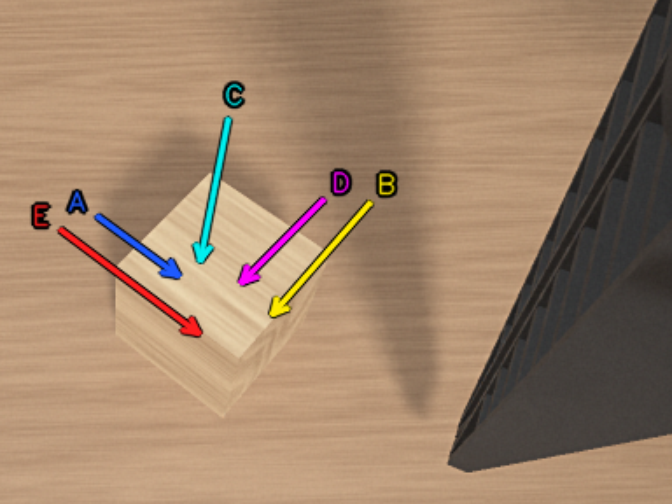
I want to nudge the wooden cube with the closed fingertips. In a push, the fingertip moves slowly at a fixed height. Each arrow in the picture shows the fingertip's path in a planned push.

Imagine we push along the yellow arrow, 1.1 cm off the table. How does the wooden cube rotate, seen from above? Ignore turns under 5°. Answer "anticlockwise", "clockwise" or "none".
clockwise
